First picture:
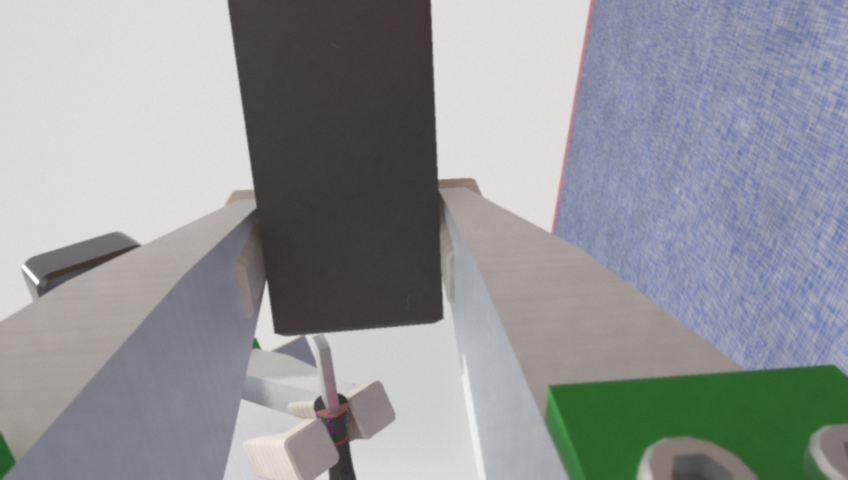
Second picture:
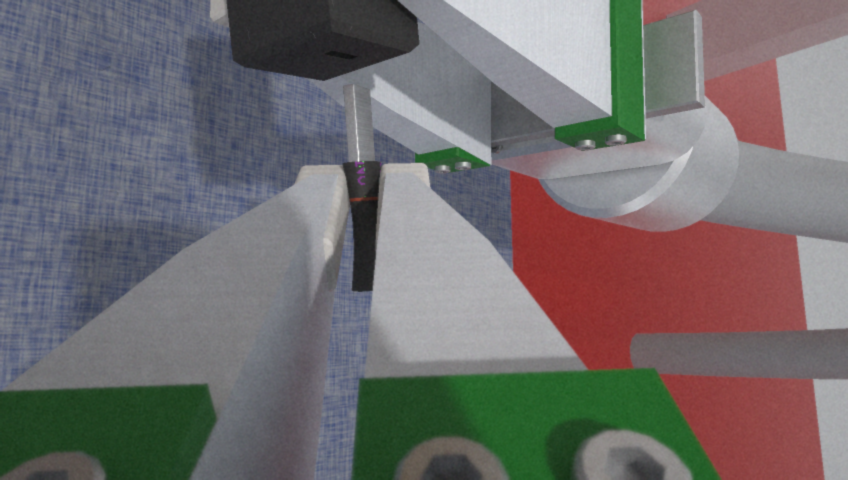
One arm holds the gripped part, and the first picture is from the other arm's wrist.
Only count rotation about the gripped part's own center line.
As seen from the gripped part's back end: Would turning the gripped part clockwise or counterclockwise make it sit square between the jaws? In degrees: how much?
clockwise, 24°
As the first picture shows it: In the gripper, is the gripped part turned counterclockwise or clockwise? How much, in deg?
clockwise, 24°
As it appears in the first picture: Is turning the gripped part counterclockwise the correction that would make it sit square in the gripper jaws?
yes
